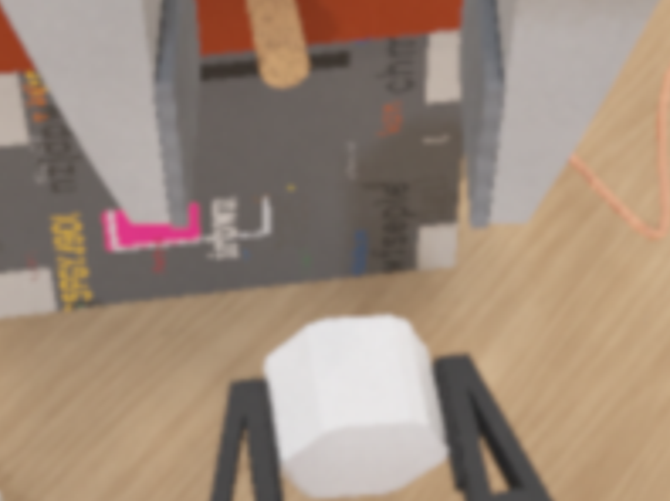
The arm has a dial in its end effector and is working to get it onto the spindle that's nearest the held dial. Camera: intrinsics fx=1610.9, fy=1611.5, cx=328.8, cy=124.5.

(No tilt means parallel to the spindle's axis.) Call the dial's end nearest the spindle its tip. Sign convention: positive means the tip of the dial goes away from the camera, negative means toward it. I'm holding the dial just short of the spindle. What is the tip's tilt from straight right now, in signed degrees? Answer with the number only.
-11

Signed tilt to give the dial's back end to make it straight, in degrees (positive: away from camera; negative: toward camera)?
-11°
